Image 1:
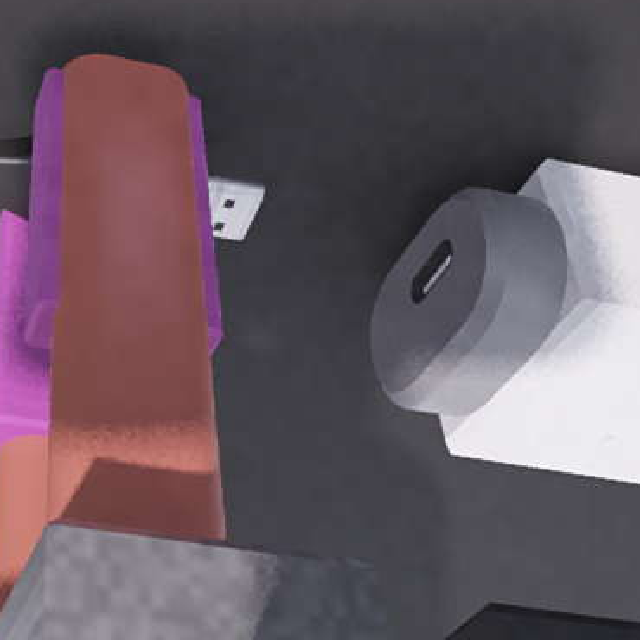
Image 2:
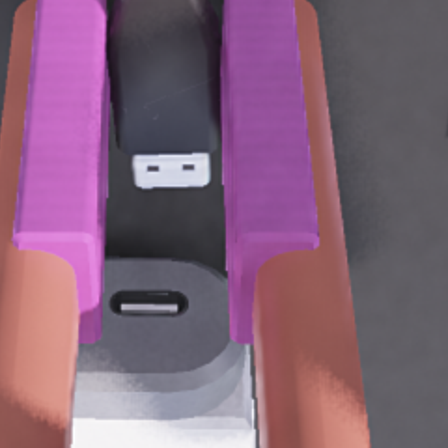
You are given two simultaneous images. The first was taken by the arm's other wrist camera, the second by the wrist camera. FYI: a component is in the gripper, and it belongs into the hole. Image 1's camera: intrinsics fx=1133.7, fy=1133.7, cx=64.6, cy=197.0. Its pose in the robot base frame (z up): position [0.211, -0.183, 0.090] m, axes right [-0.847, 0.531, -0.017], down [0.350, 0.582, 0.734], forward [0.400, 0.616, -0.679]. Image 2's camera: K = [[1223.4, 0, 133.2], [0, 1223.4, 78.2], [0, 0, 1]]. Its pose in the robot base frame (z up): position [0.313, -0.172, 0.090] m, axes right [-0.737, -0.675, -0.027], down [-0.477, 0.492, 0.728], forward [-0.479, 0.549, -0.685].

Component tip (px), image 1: [253, 211]
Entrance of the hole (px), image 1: [431, 272]
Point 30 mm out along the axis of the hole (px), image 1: [170, 224]
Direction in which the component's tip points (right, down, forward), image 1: [0.98, 0.15, 0.14]
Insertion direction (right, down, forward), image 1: [0.97, 0.18, 0.17]
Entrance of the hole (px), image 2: [149, 303]
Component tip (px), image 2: [171, 178]
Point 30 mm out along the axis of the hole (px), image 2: [145, 138]
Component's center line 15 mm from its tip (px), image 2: [165, 82]
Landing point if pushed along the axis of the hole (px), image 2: [171, 292]
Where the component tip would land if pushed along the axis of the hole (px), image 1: [440, 246]

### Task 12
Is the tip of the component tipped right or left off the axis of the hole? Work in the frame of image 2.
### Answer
Right

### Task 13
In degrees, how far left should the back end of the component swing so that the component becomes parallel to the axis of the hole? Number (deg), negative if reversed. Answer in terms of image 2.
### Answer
-2

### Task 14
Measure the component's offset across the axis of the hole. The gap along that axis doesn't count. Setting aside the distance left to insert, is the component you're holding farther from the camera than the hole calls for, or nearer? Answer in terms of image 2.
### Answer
Farther

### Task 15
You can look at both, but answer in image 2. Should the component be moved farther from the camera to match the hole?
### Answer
No

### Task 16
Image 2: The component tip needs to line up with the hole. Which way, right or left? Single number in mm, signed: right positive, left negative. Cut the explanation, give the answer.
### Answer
-3

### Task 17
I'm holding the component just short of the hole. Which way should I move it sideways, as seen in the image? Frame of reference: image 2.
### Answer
Left.

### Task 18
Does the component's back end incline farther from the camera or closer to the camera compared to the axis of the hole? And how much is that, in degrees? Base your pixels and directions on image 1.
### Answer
2 degrees farther

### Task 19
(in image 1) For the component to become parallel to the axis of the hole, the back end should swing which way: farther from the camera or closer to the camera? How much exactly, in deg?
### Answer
2 degrees closer
